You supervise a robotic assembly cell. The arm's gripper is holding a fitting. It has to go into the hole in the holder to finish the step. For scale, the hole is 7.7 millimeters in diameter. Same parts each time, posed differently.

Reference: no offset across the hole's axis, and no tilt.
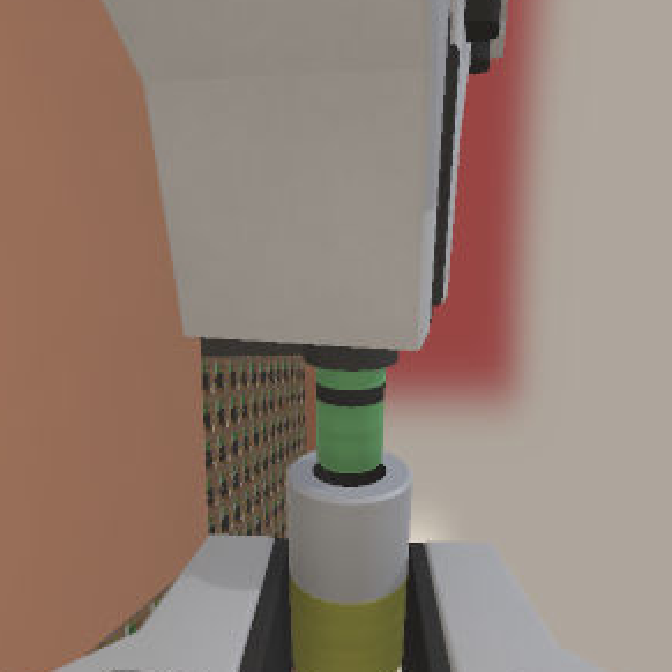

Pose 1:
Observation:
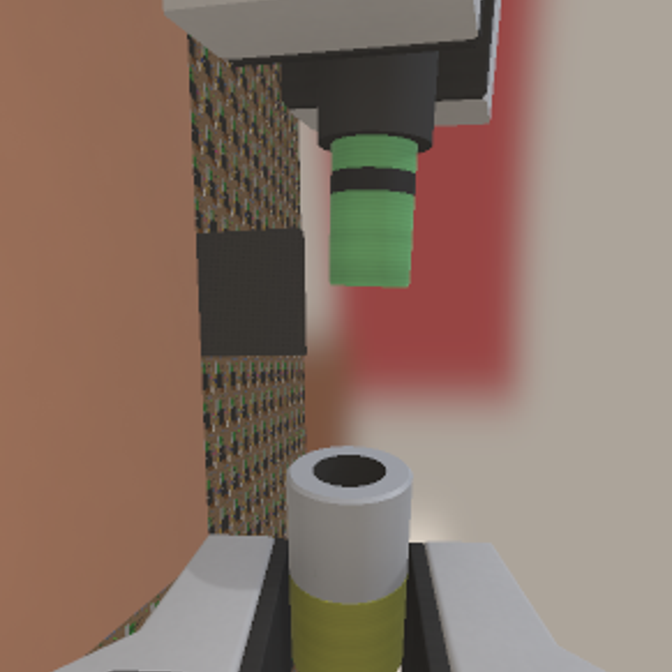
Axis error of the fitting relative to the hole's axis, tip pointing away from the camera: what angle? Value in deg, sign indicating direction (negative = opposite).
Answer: -7
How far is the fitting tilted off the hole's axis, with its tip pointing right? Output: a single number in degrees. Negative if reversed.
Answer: -1
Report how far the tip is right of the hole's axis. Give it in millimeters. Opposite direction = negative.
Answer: 1.5

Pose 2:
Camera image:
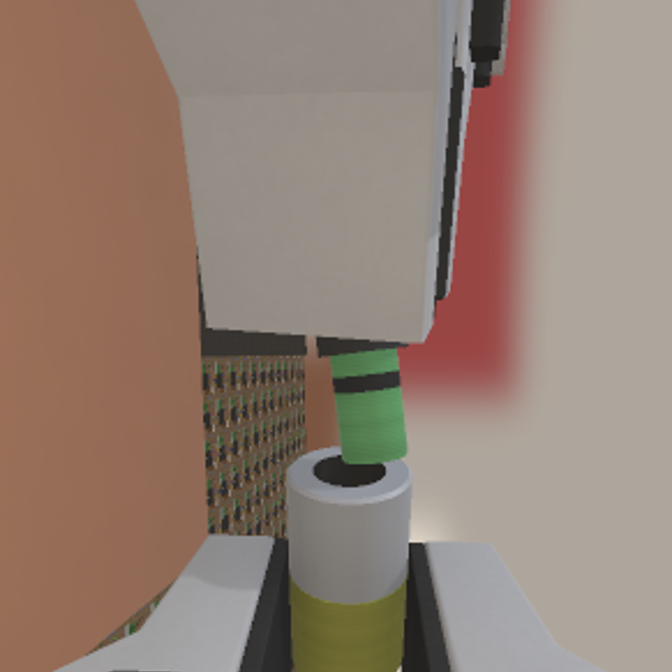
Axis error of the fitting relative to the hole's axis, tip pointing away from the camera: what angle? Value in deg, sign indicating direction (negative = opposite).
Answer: -14
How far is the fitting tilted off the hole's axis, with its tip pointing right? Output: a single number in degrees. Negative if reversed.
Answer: 8
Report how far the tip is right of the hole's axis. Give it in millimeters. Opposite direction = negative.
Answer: 2.6

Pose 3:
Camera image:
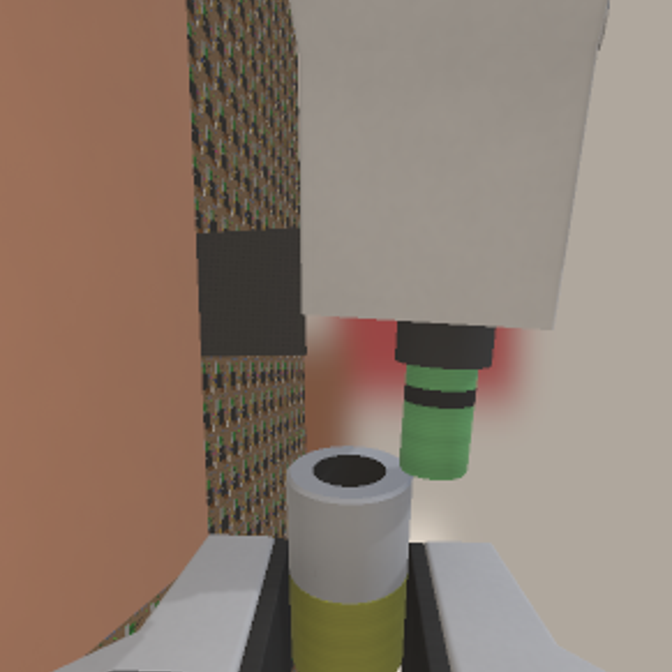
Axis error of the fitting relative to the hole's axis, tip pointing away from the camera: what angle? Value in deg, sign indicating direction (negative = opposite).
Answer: -7
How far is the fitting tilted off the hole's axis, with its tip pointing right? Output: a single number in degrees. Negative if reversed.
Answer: -2
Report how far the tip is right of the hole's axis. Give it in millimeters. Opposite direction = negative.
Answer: 8.4

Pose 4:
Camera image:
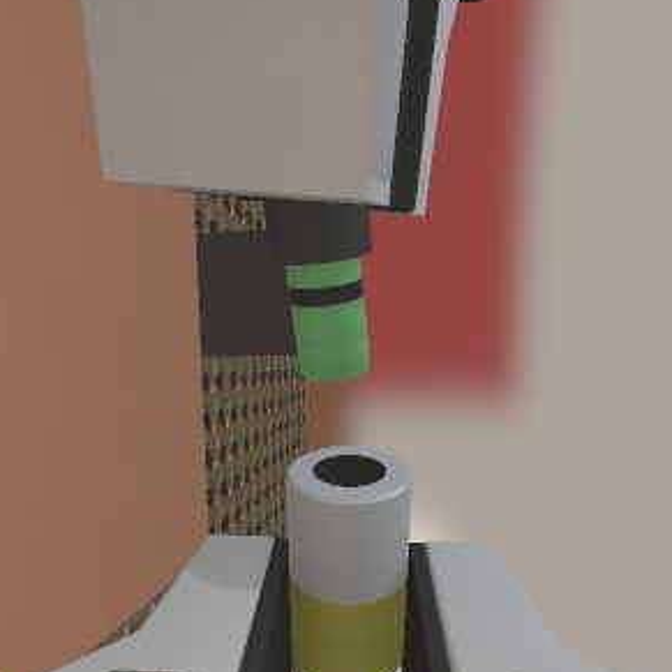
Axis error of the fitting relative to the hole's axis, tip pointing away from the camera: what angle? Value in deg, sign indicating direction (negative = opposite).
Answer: 3
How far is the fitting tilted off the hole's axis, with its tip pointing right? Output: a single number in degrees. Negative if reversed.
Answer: 7
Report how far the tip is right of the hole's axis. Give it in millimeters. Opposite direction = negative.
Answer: -1.5

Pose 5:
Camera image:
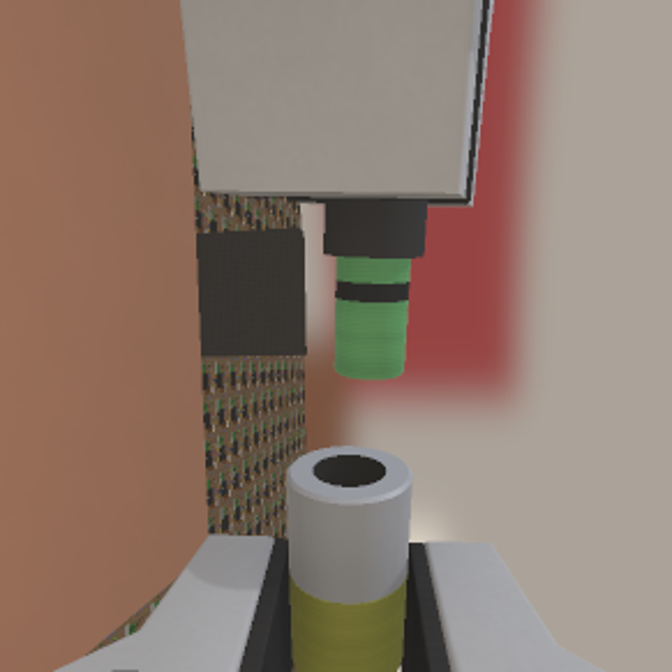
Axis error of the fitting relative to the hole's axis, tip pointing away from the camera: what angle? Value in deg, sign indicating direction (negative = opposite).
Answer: -2
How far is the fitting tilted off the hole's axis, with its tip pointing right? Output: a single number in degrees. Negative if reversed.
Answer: -1
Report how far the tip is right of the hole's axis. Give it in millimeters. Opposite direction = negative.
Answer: 1.8

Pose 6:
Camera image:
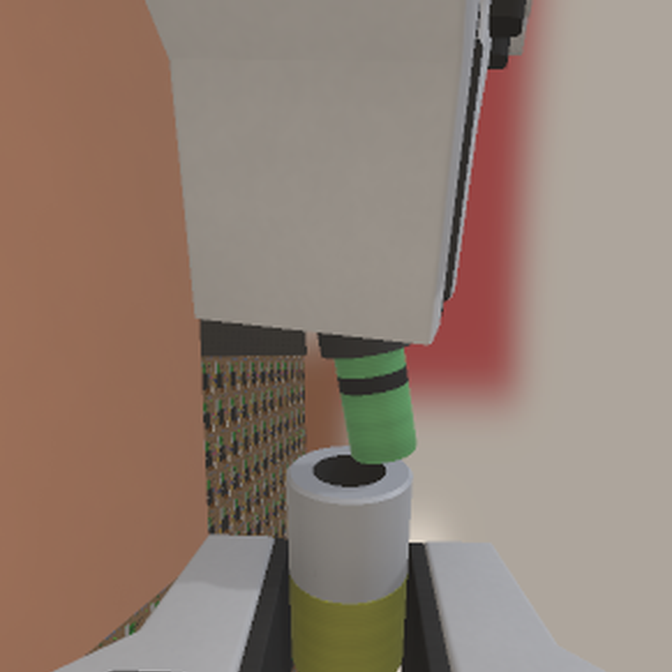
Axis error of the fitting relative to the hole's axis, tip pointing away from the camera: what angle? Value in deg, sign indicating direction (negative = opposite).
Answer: -3
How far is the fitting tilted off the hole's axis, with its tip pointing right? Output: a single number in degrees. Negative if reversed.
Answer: 10
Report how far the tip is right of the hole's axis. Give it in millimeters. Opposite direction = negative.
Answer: 3.5

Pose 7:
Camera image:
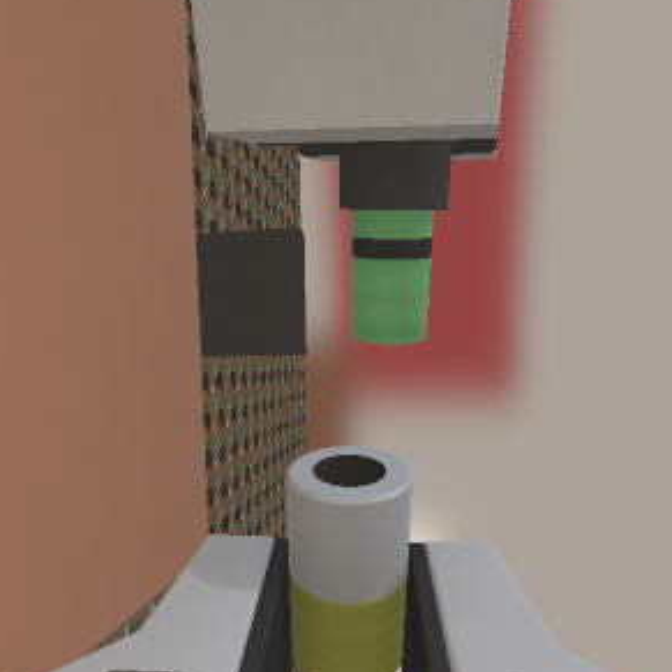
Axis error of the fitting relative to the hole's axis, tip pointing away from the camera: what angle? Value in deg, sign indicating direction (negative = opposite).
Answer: 0
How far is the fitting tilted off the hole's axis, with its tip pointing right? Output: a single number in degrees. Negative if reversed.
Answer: 0
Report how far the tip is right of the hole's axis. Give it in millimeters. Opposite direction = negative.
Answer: 3.5
